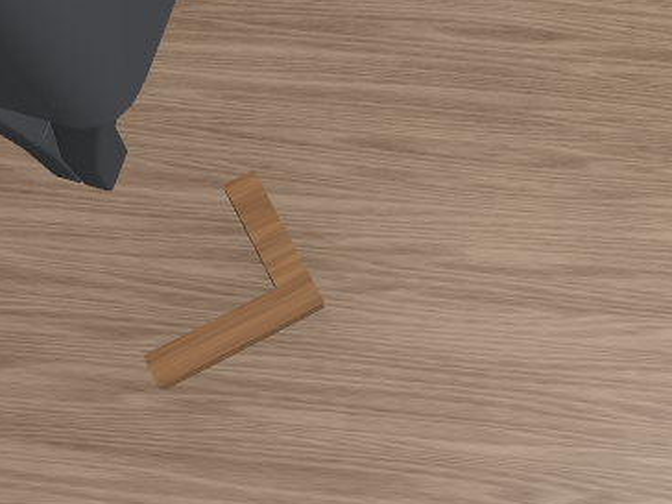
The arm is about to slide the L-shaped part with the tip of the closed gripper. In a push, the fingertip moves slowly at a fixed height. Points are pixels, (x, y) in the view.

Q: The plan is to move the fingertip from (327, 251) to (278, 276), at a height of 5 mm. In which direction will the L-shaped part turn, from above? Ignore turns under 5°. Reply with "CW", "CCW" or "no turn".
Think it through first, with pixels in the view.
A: In the view, it goes mostly left.
The center of mass is at (248, 290).
The push's line passes through the center of mass.
Pushing left, through the center of mass, slides it with almost no turn.
Answer: no turn
